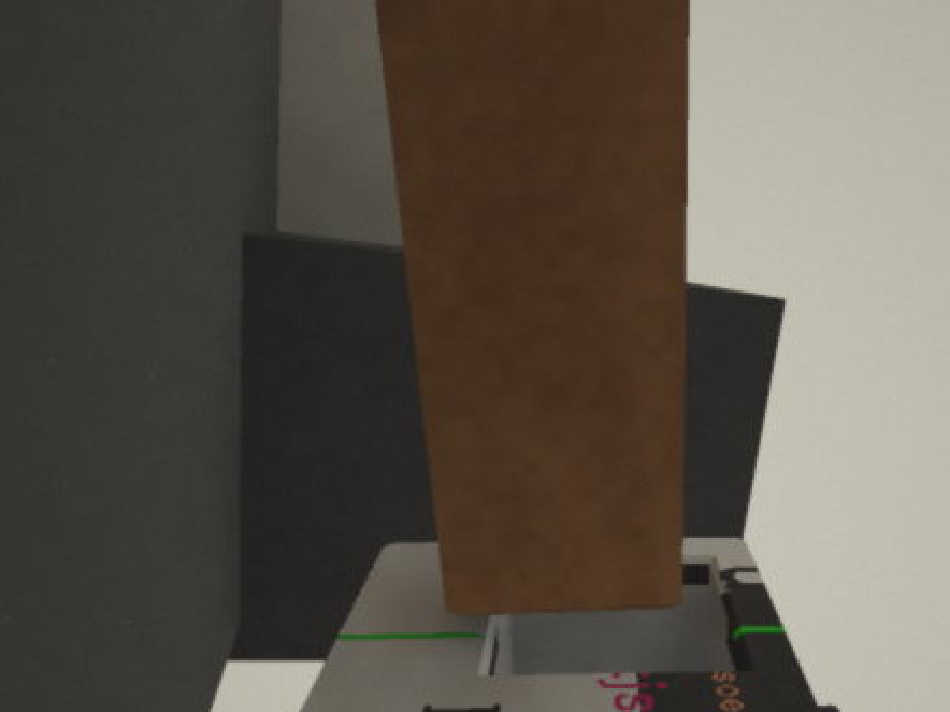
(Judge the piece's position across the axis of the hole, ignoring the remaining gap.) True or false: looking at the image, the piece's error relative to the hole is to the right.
False
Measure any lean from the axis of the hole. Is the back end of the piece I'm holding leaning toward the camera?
Yes.
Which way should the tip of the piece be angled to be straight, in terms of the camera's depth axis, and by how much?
Toward the camera, 2.2°
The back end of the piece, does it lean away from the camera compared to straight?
No
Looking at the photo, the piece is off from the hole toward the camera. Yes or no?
No
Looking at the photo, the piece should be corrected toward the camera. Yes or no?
Yes
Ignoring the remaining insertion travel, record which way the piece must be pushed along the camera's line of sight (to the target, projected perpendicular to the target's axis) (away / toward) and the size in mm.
Toward, 3.3 mm
